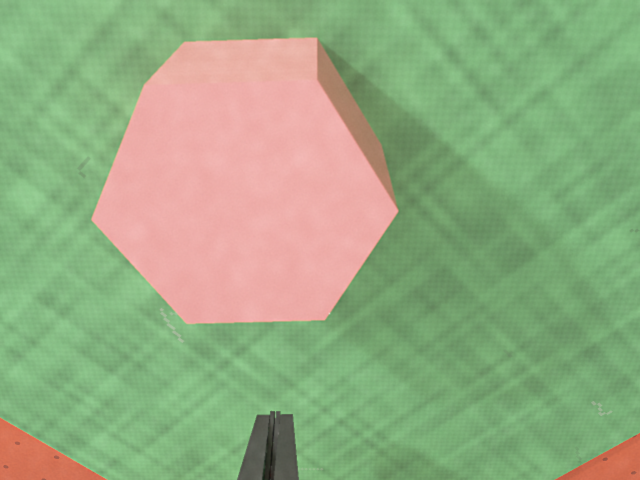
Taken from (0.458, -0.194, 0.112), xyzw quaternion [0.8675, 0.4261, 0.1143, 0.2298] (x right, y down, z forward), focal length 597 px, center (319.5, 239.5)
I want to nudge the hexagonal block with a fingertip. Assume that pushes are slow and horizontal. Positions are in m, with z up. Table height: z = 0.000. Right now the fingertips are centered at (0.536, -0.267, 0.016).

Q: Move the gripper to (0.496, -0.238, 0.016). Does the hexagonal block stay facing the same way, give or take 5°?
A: Yes

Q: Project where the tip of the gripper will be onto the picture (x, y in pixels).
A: (257, 249)

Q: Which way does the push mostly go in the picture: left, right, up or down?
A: up
